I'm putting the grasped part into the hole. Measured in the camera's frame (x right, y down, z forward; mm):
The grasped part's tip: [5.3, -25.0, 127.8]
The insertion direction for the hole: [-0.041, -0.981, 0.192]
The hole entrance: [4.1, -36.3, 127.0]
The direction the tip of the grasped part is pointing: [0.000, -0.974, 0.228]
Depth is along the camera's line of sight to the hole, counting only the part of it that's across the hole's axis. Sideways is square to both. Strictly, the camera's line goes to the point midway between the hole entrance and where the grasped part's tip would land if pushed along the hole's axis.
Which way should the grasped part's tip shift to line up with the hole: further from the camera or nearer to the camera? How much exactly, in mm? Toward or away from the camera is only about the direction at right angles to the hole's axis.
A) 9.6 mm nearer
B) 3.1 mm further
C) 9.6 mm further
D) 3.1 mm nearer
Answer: D
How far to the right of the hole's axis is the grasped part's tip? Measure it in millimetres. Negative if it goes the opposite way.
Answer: 0.5
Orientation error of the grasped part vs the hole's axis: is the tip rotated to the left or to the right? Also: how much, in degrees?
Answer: 2° right
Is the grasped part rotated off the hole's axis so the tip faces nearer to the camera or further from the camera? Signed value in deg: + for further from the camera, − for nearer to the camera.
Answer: 2
